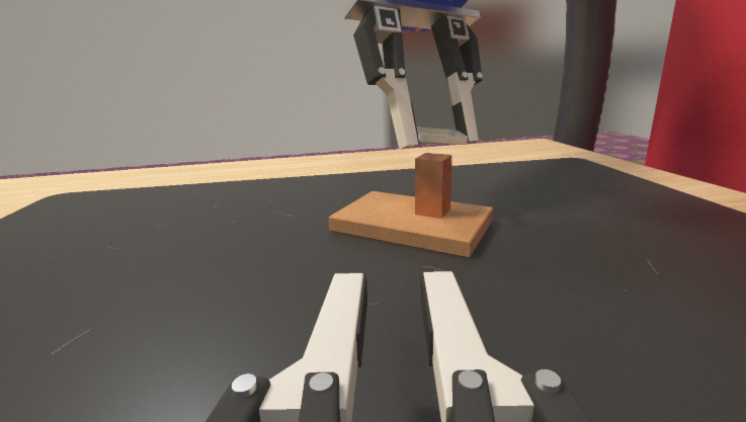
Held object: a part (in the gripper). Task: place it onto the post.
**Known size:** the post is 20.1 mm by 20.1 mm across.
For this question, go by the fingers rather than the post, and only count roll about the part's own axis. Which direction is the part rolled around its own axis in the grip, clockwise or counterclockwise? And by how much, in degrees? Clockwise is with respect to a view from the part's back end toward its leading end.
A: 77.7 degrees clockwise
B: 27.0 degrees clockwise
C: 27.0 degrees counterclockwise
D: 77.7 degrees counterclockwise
B
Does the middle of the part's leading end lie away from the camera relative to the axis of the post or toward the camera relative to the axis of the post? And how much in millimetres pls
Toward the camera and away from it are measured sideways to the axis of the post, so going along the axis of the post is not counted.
Can't tell exactly from this view: somewhere between 0.0 mm and 14.0 mm away. A closer look or another angle would help.
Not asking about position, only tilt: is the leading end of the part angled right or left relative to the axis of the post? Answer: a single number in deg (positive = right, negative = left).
-5.9
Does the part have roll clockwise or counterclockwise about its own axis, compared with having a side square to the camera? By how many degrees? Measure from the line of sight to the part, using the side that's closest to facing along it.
Counterclockwise, 12.3 degrees
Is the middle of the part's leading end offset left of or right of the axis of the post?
Right
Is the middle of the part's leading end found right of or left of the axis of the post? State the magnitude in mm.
Right, 2.7 mm
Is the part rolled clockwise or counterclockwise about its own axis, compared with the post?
Counterclockwise
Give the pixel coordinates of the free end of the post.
[433, 156]
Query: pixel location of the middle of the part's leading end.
[437, 139]
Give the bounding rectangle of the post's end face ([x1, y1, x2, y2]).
[414, 152, 452, 161]
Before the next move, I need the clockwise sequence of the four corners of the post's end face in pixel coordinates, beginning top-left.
[414, 158], [425, 152], [452, 154], [442, 161]
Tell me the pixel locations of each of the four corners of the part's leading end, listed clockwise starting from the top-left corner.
[411, 133], [455, 136], [467, 145], [417, 141]
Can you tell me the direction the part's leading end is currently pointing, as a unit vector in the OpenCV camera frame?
[-0.08, 0.95, 0.30]
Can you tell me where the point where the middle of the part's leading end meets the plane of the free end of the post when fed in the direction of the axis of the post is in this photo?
[437, 154]
